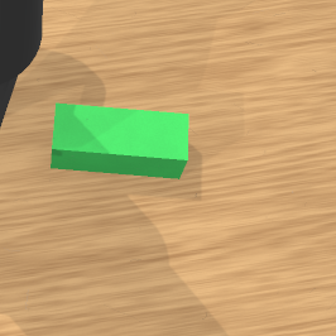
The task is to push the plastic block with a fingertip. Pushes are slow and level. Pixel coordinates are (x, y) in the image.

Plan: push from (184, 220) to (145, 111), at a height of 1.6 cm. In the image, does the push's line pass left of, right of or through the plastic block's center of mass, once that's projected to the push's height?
Right of it

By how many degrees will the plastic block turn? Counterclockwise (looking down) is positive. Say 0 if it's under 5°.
51
